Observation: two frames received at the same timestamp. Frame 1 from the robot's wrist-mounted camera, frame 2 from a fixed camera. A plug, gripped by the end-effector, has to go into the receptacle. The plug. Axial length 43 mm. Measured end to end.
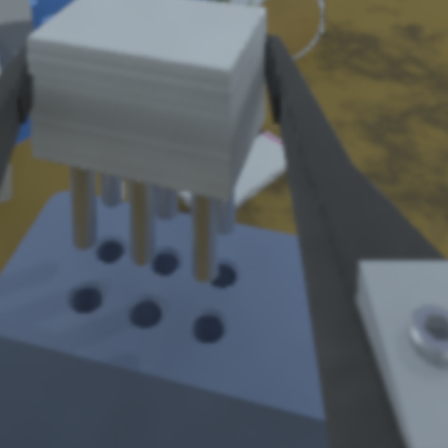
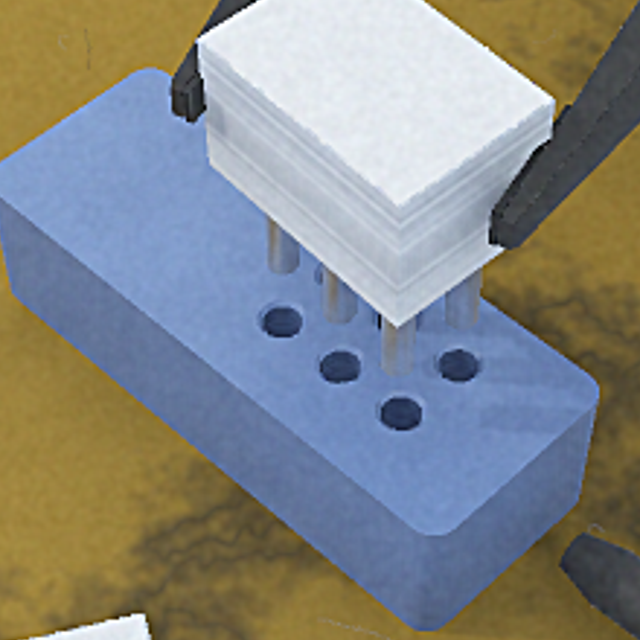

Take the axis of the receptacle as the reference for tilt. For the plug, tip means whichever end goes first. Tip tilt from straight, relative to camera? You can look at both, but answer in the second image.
2° away from the camera.
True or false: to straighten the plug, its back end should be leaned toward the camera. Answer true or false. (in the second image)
false
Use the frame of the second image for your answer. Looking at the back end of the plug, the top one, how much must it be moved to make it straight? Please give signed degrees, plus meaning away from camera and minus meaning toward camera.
+2°
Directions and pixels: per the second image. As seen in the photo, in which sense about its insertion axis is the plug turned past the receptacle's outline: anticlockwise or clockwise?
clockwise
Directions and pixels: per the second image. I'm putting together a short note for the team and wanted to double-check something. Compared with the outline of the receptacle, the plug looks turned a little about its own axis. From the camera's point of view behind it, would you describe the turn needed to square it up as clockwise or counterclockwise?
Counterclockwise
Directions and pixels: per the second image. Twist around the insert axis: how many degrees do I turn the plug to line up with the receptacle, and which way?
4°, counterclockwise
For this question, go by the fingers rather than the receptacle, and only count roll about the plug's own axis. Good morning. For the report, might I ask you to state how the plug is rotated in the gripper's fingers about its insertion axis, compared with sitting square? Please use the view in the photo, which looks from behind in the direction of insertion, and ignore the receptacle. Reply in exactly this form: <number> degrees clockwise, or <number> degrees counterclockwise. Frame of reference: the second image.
19 degrees clockwise
